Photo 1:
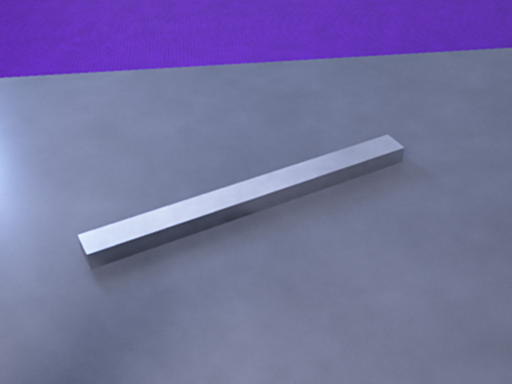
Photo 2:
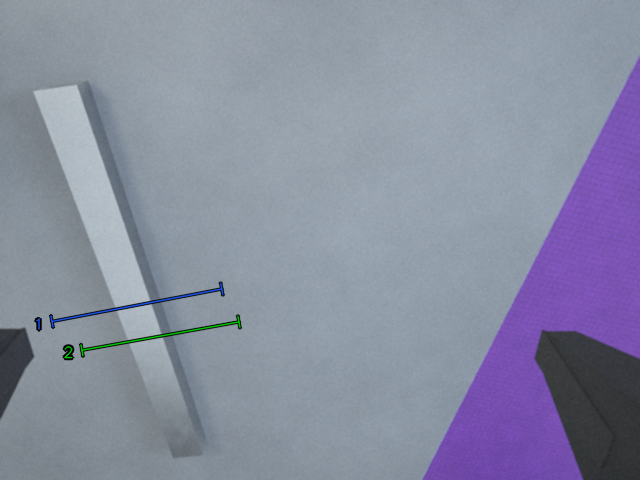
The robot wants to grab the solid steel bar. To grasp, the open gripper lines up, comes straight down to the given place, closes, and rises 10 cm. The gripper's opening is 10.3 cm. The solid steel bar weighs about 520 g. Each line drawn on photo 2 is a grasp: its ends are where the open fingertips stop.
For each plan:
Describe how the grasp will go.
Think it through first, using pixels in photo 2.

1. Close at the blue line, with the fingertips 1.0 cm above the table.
Open fingertips: (52, 321) and (221, 288)
Way in: clear.
The fingers overlap it by 0.3 cm from their tips.
Width at the pads: 2.0 cm
Once gripped, the pads press on it about 5° from head-on.
Weight: about 520 g
Center of mass: (137, 301), 0.1 cm horizontally from the middle of where it's gripped
The pads can hold that.
Answer: It's held firmly, and lifts cleanly.
